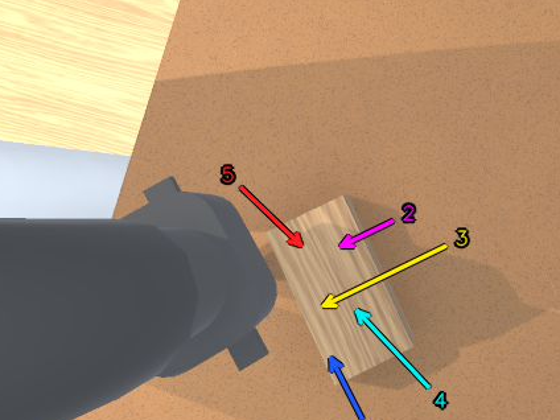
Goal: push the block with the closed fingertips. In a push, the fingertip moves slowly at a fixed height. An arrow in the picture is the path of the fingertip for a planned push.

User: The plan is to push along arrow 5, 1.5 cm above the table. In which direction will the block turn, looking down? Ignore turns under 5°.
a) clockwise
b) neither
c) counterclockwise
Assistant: b
